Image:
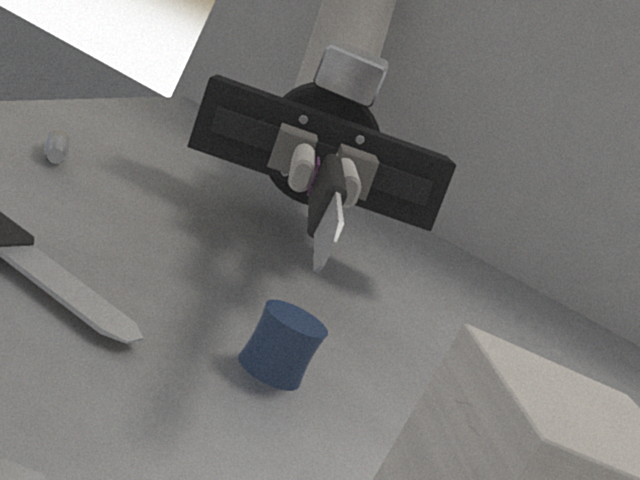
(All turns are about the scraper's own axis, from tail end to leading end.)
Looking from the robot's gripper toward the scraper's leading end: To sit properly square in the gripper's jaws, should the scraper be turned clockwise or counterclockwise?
Clockwise
